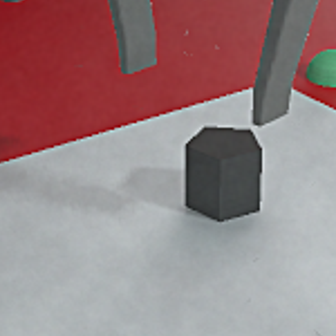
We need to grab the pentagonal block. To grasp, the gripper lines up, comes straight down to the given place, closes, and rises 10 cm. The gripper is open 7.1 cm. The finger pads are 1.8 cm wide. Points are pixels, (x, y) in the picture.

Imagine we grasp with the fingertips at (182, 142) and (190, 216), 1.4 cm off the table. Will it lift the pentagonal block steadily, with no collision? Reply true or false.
false
